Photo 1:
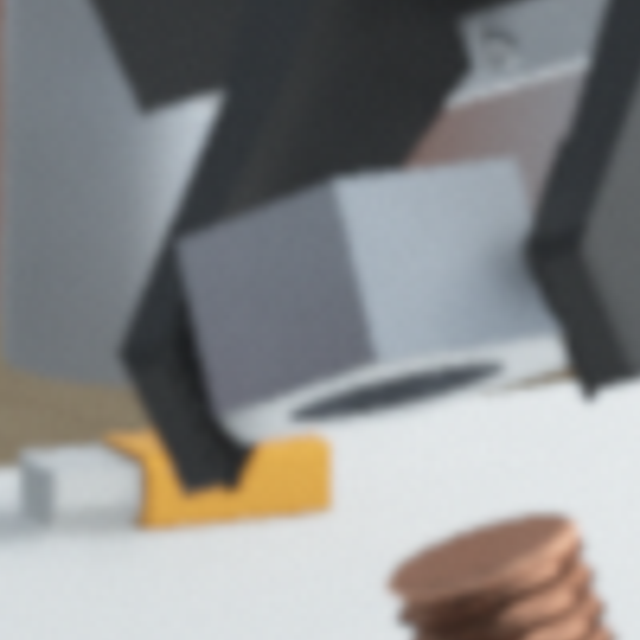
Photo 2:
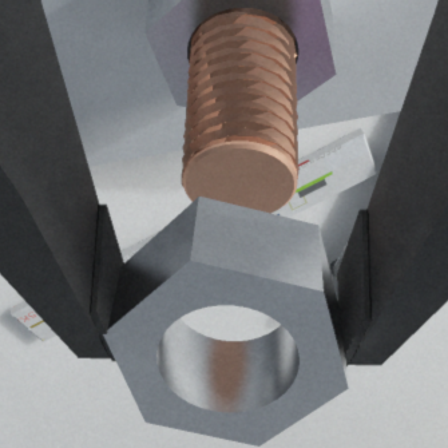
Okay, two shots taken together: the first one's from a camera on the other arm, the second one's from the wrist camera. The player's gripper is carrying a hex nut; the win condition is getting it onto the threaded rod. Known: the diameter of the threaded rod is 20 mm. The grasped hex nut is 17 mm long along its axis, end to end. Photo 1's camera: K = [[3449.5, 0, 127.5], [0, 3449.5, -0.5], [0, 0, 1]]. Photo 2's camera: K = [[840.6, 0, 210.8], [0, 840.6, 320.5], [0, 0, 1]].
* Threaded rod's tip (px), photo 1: (479, 548)
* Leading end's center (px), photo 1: (396, 392)
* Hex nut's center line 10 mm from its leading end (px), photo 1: (371, 289)
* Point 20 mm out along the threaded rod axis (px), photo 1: (411, 350)
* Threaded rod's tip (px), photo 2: (239, 186)
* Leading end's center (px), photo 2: (232, 291)
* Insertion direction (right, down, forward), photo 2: [0.03, -0.86, 0.52]
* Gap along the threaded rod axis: 17.6 mm
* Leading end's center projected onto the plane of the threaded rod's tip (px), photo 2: (234, 206)
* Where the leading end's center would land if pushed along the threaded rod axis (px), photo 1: (457, 568)
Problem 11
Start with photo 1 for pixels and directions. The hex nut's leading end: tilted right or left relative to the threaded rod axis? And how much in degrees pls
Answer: 5° left
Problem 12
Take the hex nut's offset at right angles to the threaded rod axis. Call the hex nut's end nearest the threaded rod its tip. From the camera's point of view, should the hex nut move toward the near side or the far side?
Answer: Toward the far side.
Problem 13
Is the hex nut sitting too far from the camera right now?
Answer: No
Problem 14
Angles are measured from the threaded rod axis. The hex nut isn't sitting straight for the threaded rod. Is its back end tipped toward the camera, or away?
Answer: Away
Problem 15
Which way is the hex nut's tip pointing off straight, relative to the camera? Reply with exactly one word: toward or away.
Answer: toward
